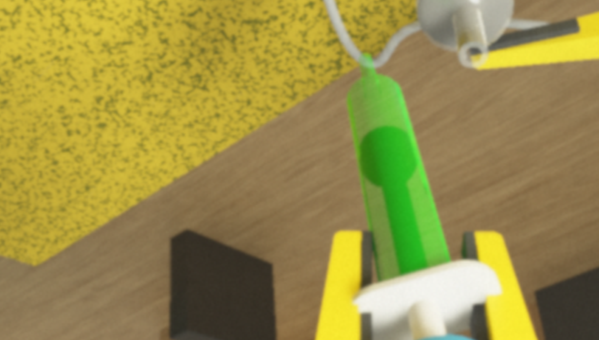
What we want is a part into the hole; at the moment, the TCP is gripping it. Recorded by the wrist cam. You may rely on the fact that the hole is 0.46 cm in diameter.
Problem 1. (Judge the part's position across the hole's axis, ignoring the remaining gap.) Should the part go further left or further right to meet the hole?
right
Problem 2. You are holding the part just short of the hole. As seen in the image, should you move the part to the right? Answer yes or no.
Yes
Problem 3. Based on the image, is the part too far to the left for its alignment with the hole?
Yes
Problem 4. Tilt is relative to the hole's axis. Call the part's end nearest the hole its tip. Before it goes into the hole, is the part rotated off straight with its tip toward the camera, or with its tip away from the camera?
It's rotated with its tip away from the camera.
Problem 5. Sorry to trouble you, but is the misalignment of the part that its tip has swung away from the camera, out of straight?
Yes
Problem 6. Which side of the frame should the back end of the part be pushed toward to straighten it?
Left
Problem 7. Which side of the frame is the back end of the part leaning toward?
Right
